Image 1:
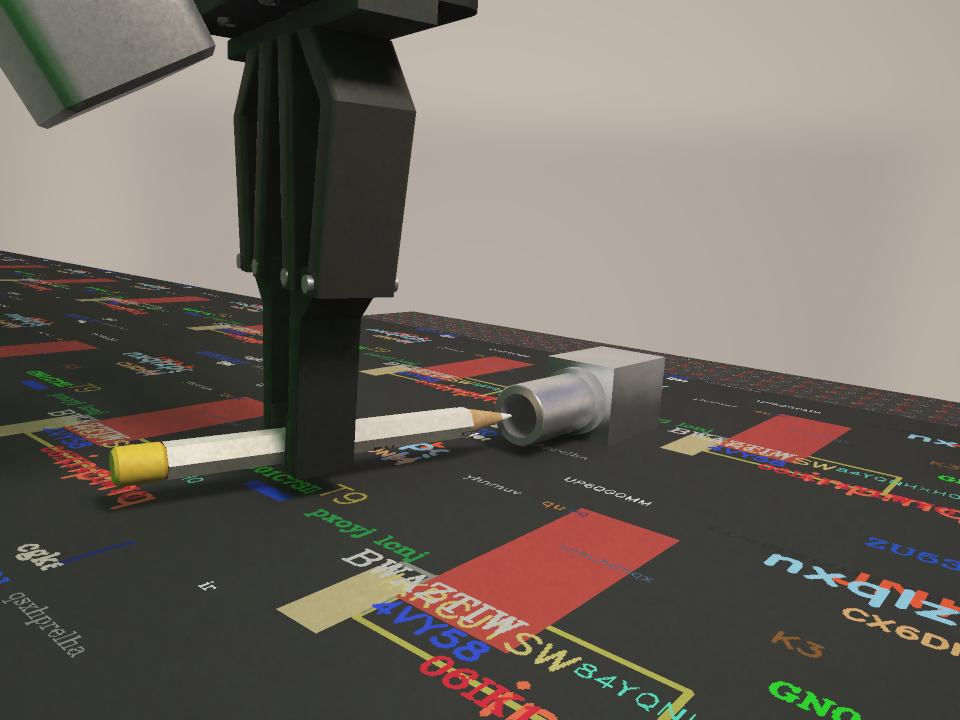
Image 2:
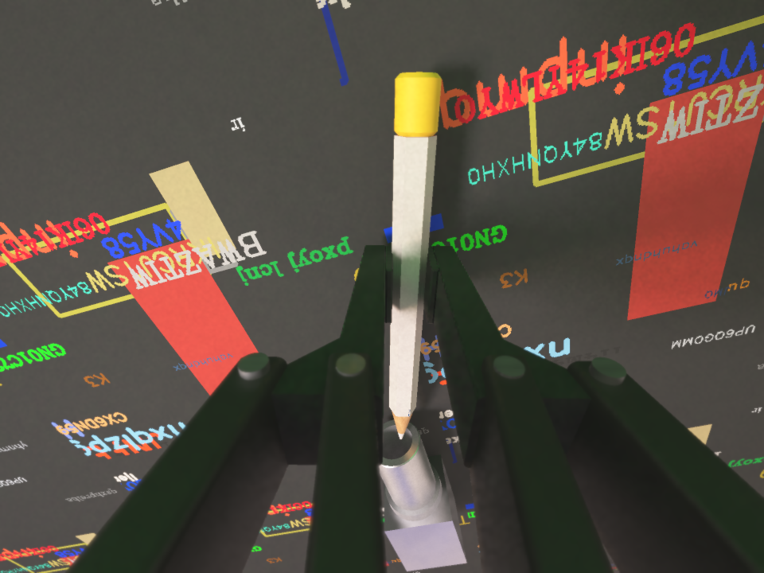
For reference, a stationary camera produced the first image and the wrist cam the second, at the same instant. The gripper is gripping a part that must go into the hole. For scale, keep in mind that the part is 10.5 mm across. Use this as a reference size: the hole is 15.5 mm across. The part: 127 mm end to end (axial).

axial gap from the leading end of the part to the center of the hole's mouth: 0 mm
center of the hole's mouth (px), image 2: (394, 441)
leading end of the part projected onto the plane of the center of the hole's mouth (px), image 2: (401, 438)
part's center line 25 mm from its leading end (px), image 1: (450, 423)
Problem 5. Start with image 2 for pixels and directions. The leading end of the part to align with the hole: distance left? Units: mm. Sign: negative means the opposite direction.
3
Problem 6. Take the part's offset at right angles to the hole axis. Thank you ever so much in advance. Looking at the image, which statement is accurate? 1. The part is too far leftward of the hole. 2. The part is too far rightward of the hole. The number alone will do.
2
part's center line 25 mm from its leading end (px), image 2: (403, 395)
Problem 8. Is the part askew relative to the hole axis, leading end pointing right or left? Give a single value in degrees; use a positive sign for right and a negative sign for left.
-15
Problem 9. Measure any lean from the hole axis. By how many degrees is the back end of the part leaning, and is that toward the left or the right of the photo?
15°, toward the right.
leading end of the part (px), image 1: (510, 415)
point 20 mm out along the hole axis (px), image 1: (481, 425)
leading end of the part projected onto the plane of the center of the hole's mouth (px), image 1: (511, 415)
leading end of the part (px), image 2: (400, 438)
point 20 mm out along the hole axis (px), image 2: (380, 409)
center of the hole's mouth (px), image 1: (518, 415)
